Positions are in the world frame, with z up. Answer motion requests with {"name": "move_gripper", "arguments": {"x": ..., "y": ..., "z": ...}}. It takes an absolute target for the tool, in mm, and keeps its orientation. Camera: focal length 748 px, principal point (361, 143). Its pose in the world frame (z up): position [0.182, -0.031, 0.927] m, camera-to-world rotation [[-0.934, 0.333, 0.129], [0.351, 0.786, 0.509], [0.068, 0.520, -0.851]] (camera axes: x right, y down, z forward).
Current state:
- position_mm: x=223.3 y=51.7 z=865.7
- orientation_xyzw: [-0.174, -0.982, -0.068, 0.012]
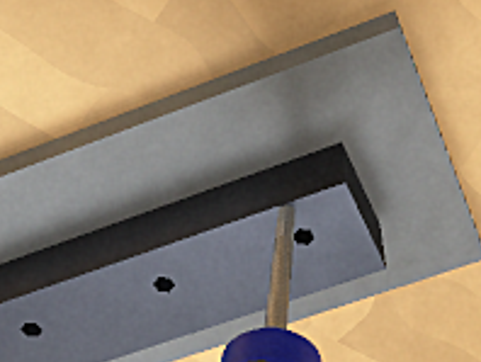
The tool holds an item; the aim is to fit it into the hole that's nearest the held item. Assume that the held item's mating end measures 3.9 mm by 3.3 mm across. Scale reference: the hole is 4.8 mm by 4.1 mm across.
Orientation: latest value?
[-0.174, -0.982, -0.068, 0.012]

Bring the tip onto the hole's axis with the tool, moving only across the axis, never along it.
{"name": "move_gripper", "arguments": {"x": 223.3, "y": 60.2, "z": 865.7}}
